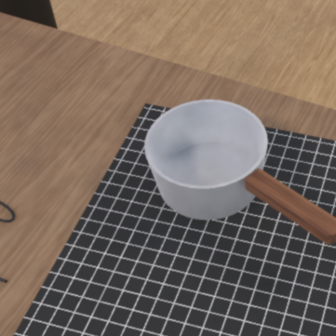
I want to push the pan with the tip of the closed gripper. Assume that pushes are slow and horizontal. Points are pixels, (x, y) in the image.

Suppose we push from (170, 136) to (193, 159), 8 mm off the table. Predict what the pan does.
It slides along with almost no turn.
